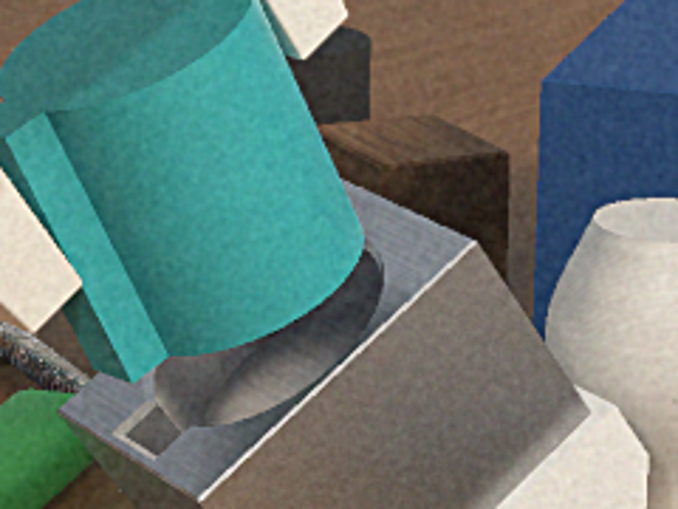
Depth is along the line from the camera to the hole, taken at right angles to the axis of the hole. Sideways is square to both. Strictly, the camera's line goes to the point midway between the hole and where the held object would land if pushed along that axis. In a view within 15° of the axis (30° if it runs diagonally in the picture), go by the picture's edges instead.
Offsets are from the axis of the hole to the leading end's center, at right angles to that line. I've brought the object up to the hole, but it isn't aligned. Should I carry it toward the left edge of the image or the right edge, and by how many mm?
The left edge, 1.6 mm

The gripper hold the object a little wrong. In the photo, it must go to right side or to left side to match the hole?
Left side

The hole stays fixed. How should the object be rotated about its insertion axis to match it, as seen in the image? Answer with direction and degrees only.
clockwise 7 degrees

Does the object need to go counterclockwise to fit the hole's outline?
No

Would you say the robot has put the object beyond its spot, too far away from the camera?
No

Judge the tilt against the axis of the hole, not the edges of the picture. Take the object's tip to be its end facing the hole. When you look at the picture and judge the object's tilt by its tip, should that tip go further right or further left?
The tip should go further right.

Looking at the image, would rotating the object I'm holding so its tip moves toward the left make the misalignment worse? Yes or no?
Yes

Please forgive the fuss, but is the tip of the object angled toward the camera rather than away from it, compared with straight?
Yes

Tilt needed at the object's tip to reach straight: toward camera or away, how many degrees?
Away, 3°
